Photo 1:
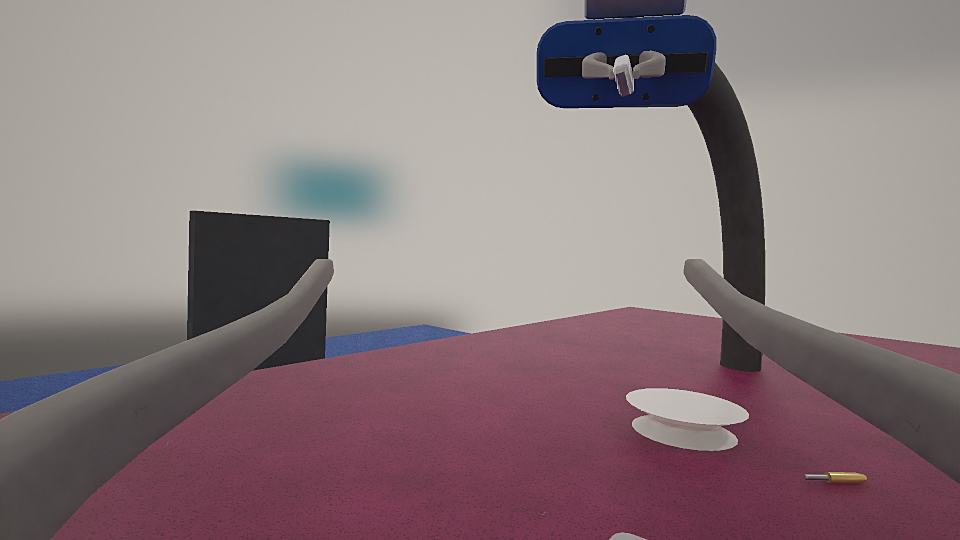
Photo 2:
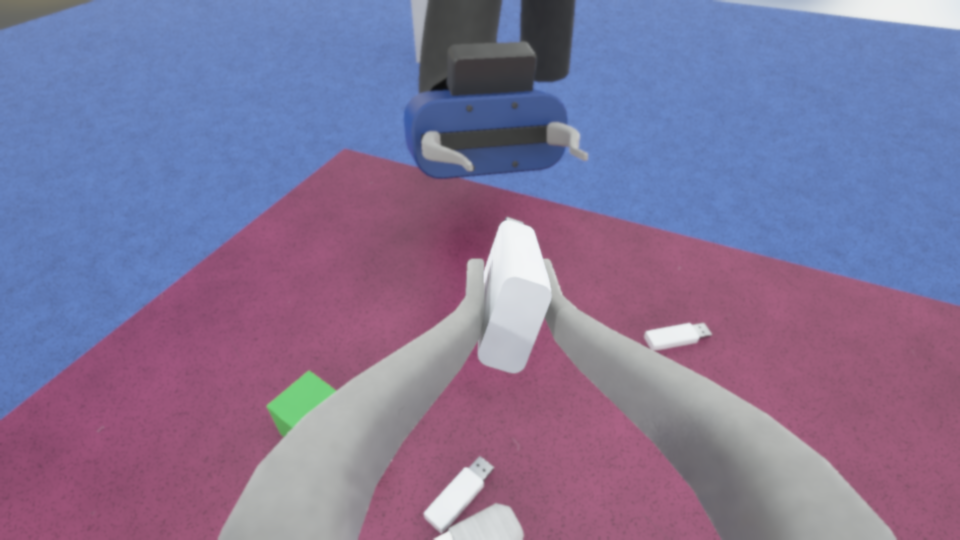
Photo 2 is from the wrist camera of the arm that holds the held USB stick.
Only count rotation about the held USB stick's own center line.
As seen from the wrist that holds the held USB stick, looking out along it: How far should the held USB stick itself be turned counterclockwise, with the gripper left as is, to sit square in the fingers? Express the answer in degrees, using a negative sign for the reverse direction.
18
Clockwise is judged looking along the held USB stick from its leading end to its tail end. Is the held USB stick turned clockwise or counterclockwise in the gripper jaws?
counterclockwise
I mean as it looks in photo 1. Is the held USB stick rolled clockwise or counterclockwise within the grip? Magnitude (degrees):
18° counterclockwise
